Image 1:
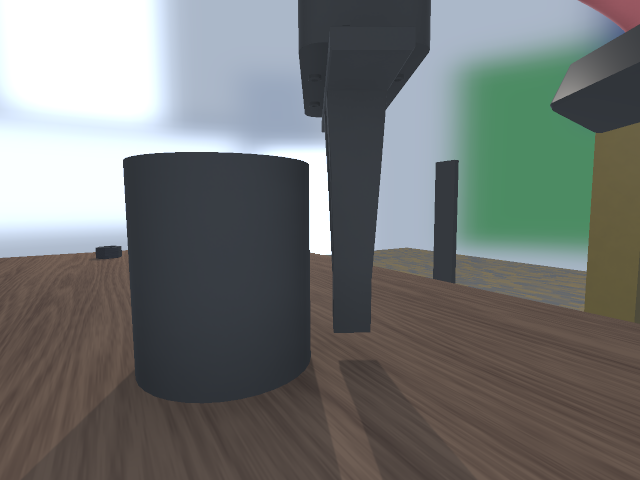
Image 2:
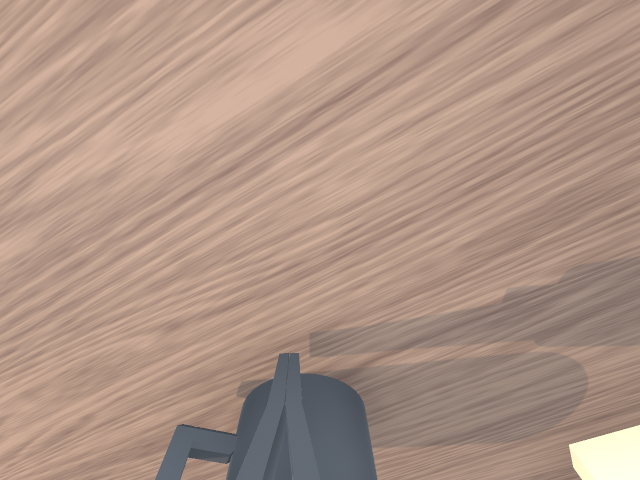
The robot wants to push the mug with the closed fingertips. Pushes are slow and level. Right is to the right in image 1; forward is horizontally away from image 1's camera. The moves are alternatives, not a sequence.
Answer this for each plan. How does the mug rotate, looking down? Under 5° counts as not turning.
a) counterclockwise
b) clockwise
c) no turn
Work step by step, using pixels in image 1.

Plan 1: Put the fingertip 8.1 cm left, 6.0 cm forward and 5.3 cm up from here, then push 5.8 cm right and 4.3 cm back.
Center of mass: (233, 274)
Path: (204, 208) to (299, 208)
Looking along the push, its line passes 3.0 cm left of the center of mass.
Pushing on the left turns it clockwise.
Answer: b

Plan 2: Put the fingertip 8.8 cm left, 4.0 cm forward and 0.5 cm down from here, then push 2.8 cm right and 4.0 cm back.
Center of mass: (233, 274)
Path: (183, 315) to (214, 342)
Looking along the push, its line passes 0.8 cm right of the center of mass.
Pushing on the right turns it counterclockwise.
Answer: a

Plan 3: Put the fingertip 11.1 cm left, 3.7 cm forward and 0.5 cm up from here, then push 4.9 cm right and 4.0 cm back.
Center of mass: (233, 274)
Path: (139, 298) to (207, 321)
Looking along the push, its line passes 0.9 cm right of the center of mass.
Pushing on the right turns it counterclockwise.
Answer: a

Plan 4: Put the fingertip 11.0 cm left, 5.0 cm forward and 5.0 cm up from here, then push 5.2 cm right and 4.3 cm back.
Center of mass: (233, 274)
Path: (147, 214) to (218, 215)
Looking along the push, its line passes 0.1 cm left of the center of mass.
That leaves almost no lever to turn it.
Answer: c

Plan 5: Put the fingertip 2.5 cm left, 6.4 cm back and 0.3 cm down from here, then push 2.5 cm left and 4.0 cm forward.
Center of mass: (233, 274)
Path: (277, 426) to (222, 361)
Looking along the push, its line passes 1.3 cm left of the center of mass.
Pushing on the left turns it clockwise.
Answer: b

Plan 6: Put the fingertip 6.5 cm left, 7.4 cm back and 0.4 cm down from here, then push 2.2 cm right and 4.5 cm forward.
Center of mass: (233, 274)
Path: (98, 456) to (237, 367)
Looking along the push, its line passes 1.9 cm right of the center of mass.
Pushing on the right turns it counterclockwise.
Answer: a
